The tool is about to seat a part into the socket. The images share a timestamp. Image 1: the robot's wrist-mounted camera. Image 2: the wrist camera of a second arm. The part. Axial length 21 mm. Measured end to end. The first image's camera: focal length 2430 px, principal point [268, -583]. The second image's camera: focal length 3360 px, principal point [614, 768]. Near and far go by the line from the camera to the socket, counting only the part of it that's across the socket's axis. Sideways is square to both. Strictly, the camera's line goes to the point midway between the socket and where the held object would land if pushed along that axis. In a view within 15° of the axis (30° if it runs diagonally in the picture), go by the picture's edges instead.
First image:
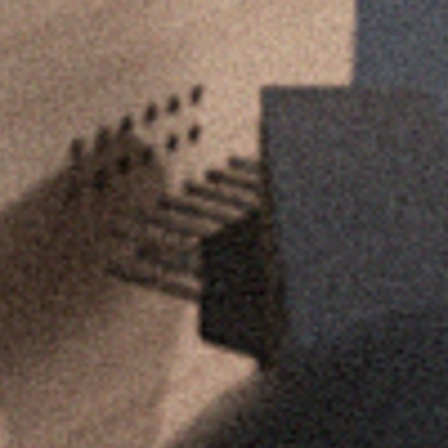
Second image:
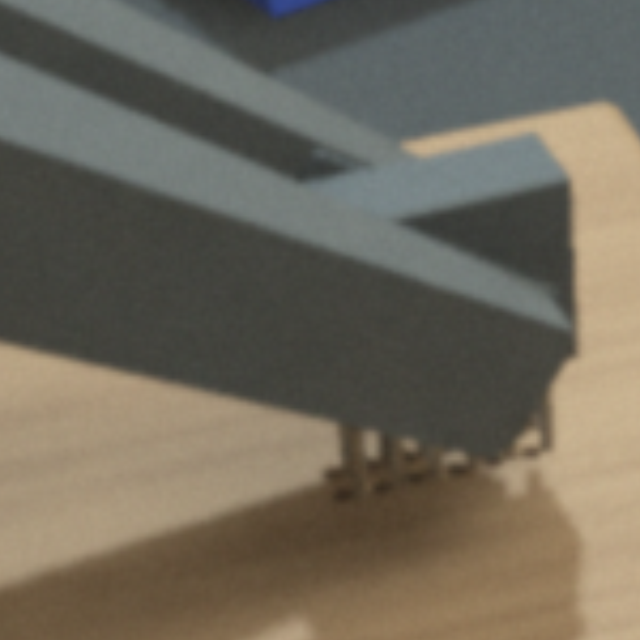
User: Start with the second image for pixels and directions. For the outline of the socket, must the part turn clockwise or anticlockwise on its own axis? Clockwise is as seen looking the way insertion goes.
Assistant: clockwise
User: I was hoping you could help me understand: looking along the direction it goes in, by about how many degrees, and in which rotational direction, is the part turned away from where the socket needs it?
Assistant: 2° counterclockwise
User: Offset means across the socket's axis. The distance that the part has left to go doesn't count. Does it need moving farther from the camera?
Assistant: Yes.
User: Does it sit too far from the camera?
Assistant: No.
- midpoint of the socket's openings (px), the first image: [138, 142]
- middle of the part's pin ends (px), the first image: [173, 213]
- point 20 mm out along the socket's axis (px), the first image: [417, 221]
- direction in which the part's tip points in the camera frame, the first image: [-0.84, -0.06, 0.54]
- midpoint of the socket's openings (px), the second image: [431, 462]
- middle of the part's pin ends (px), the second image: [449, 460]
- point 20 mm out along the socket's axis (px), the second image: [412, 200]
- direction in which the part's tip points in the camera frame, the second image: [0.03, 0.76, 0.65]
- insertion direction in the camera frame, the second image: [0.02, 0.75, 0.66]
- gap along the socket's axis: 2.8 mm
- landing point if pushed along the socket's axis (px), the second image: [451, 494]
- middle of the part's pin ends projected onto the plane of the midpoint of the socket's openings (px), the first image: [137, 202]
